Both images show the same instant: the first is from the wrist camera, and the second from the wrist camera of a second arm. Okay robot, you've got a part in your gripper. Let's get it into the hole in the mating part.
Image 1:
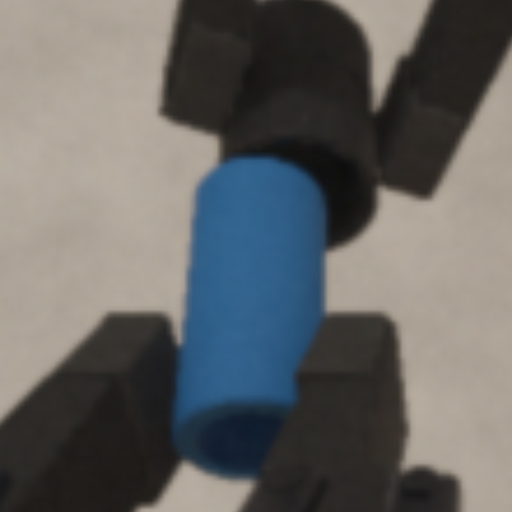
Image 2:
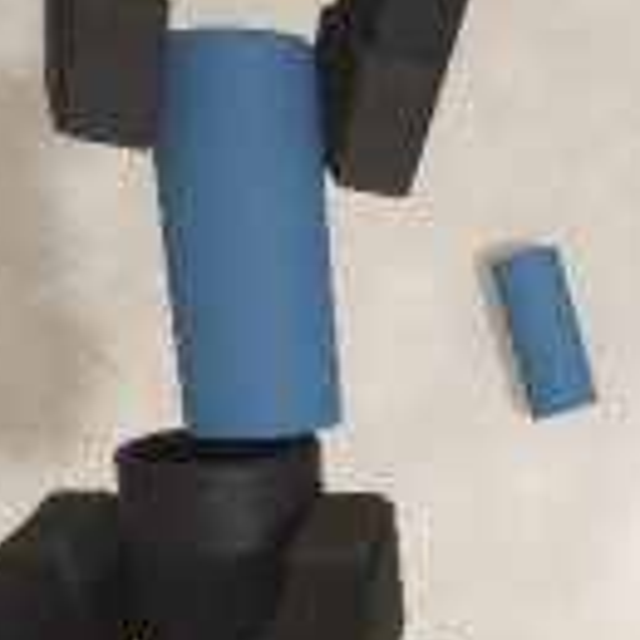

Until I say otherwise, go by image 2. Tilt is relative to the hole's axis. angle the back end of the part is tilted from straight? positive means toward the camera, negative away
-3°

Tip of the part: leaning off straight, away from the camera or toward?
Toward

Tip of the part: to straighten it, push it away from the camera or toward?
Away

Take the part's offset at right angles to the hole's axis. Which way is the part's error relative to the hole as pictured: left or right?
Right

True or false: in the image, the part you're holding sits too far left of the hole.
False
